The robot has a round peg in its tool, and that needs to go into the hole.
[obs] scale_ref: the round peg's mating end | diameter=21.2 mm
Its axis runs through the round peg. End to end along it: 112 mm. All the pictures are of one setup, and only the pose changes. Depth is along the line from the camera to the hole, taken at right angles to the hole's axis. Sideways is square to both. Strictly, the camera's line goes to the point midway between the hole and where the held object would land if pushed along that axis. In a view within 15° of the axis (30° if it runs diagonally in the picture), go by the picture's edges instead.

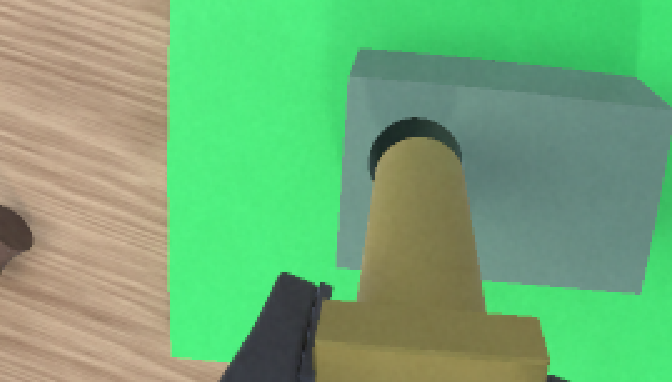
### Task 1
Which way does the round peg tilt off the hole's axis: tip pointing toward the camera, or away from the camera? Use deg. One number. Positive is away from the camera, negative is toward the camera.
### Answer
0
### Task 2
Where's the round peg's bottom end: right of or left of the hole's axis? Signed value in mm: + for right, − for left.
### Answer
1
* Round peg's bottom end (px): [419, 180]
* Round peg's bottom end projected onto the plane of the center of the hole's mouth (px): [419, 161]

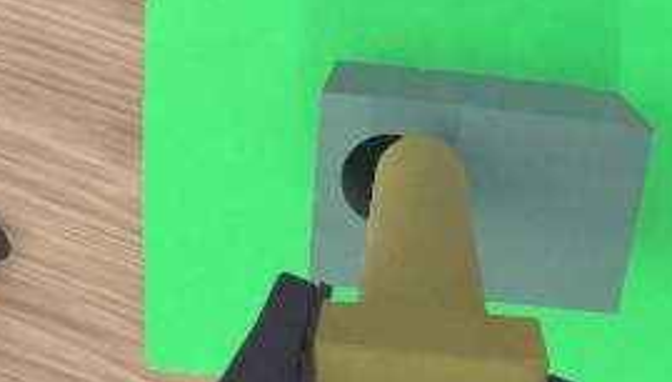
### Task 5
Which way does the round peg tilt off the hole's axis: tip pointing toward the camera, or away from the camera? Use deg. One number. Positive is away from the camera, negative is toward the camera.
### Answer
0
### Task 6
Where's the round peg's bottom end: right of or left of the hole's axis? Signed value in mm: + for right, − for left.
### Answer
8
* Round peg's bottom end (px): [420, 178]
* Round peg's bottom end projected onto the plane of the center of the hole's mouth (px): [420, 165]

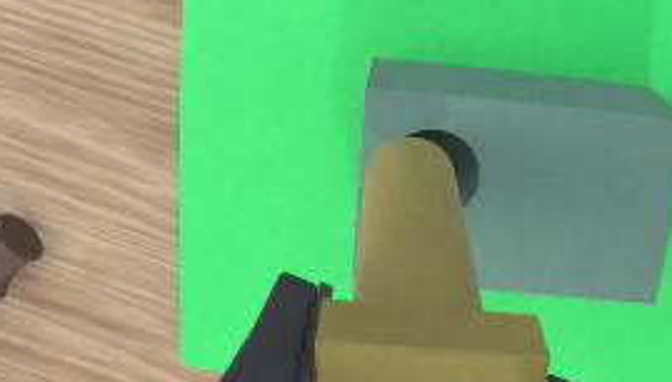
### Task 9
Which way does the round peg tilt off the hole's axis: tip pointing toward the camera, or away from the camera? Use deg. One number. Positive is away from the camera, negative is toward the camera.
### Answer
0
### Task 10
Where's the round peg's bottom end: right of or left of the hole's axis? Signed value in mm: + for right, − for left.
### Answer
-5
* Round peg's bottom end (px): [410, 180]
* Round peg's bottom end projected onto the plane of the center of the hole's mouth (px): [410, 163]

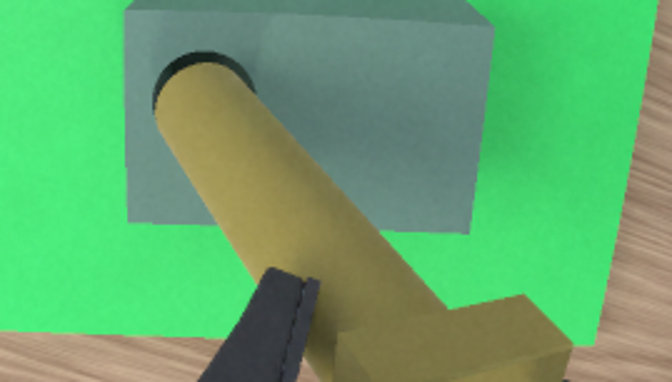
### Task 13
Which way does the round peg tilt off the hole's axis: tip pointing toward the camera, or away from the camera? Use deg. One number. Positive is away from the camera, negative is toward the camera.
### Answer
-1
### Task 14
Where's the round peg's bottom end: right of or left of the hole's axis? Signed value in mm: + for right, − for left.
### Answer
0
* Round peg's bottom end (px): [201, 107]
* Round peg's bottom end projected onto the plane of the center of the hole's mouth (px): [203, 101]

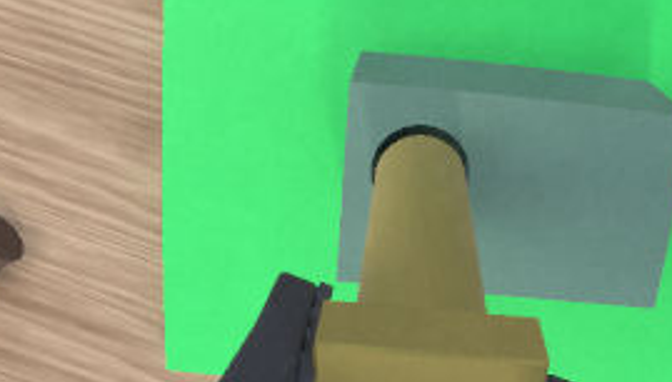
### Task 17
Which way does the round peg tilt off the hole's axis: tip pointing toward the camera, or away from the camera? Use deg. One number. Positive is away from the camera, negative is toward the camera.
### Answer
0
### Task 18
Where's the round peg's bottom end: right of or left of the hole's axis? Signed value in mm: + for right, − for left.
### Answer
0
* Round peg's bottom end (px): [420, 178]
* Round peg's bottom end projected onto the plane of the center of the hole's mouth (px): [420, 172]

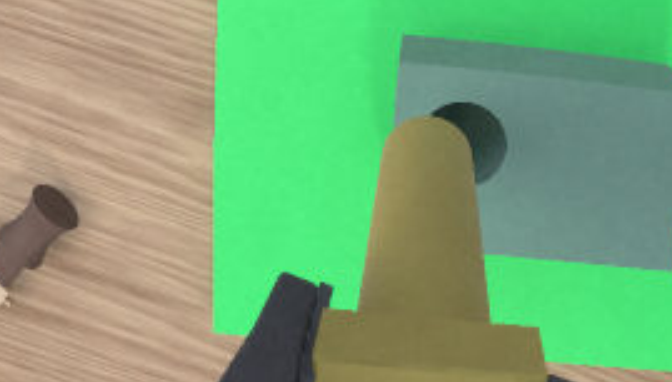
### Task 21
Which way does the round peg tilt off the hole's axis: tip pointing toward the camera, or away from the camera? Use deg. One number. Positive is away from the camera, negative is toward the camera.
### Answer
-2
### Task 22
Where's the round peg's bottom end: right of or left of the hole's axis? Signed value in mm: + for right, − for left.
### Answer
-9
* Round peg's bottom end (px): [426, 159]
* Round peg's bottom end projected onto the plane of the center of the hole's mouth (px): [426, 128]
